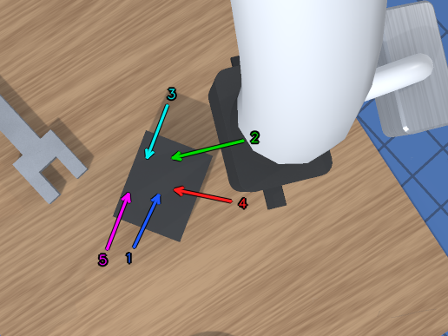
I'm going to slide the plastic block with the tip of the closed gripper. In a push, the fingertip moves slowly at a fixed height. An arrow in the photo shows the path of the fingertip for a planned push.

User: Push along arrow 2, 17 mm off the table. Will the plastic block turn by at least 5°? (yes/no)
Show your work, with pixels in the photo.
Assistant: The push goes from (243, 140) to (173, 157).
In the photo, it goes mostly left.
The center of mass is at (162, 186).
The push's line passes above the center of mass.
Pushing left, above the center of mass, turns it counterclockwise.
Answer: yes
